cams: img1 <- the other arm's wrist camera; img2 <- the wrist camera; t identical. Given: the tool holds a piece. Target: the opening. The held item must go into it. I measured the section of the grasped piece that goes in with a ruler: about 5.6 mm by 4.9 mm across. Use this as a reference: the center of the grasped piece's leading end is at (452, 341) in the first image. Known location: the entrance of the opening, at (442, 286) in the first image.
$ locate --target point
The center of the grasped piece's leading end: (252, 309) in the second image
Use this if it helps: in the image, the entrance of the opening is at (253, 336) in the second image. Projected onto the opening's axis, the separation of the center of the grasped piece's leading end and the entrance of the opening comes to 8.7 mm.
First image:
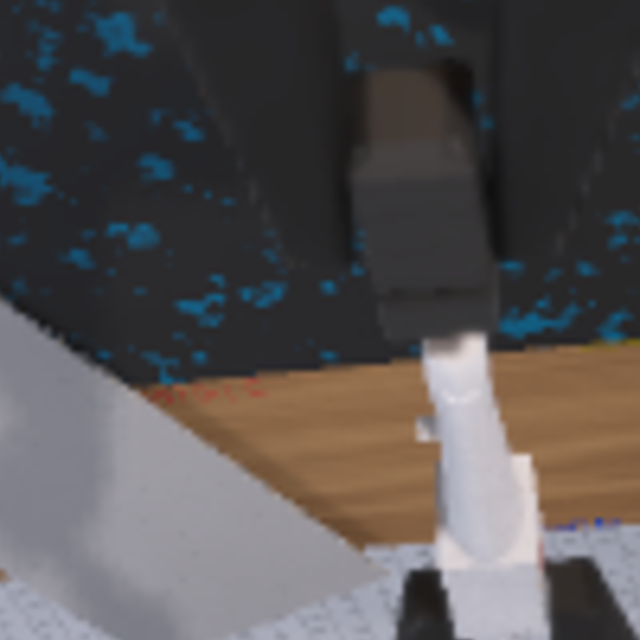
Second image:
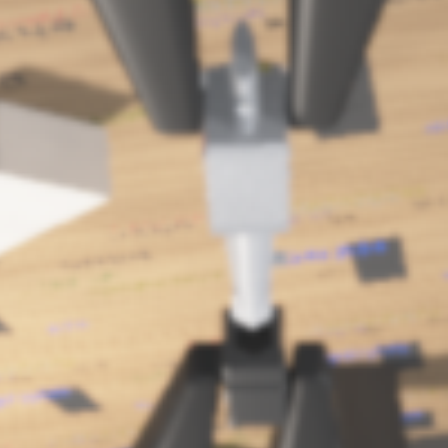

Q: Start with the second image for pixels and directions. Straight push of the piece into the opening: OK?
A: Yes. It's lined up and straight, so slide it straight in.
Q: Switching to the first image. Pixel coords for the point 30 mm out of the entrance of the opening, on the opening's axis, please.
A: (475, 458)
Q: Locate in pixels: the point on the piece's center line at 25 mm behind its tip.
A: (479, 476)
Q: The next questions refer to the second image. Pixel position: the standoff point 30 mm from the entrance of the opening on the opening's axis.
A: (249, 235)
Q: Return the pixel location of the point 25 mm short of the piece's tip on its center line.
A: (249, 221)
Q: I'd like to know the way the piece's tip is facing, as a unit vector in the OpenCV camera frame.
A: [0.01, 0.54, 0.84]
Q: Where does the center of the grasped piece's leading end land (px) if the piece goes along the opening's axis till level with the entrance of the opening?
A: (253, 336)
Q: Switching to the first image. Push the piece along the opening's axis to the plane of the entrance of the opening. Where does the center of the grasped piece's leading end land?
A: (442, 286)
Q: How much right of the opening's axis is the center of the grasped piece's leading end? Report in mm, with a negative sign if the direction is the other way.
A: 0.0
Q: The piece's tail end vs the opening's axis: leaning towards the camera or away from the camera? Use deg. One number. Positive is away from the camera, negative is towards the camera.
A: 0
